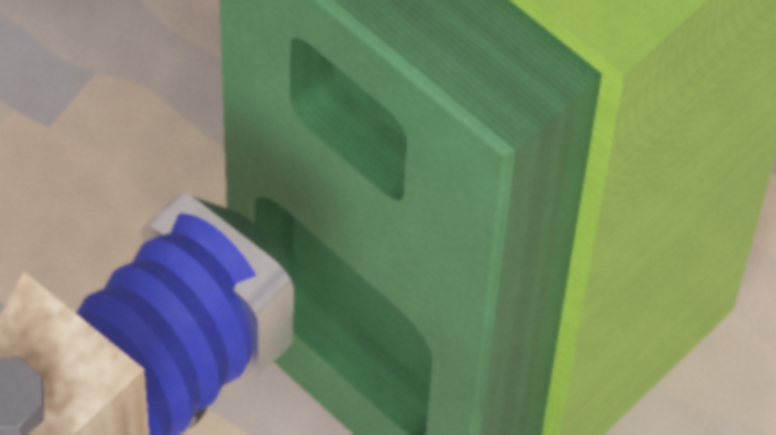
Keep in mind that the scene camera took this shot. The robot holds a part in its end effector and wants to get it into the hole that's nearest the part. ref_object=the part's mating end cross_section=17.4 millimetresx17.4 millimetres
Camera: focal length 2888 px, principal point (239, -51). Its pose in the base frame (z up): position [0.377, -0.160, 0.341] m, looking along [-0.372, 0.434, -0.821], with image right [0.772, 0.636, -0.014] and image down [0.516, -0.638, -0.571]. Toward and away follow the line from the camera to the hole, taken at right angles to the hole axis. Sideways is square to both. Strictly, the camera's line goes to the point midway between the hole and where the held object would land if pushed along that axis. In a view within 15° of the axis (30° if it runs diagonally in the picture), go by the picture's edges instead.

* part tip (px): (259, 246)
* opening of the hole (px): (347, 119)
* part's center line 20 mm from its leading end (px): (136, 363)
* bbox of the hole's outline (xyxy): [290, 27, 408, 209]
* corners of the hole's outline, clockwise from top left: (290, 27), (408, 126), (402, 209), (290, 113)
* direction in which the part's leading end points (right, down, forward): [0.67, -0.59, 0.44]
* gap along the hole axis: 1.20 cm
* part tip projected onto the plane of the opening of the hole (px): (334, 181)
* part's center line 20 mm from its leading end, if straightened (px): (129, 359)

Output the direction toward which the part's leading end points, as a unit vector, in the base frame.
[0.05, 1.00, -0.03]

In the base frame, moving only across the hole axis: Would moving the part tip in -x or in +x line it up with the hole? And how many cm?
0.17 cm +x

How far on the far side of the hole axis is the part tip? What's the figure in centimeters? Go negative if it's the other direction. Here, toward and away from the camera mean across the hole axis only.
1.49

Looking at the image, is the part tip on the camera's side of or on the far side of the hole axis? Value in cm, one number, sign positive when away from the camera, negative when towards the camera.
1.49

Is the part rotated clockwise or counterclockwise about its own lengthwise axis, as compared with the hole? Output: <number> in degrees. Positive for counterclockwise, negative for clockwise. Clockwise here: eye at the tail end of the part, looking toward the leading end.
1.4

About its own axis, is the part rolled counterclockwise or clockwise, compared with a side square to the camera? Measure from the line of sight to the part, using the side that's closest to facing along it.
counterclockwise

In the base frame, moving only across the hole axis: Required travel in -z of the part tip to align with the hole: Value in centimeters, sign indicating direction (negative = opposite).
-1.54

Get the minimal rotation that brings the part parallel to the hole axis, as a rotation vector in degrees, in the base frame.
[2, 0, -3]

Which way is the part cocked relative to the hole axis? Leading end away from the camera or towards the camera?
away

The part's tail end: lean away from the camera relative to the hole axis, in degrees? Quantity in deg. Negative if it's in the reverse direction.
-3.0

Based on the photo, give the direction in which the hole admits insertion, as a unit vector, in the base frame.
[0.11, 0.99, 0.00]
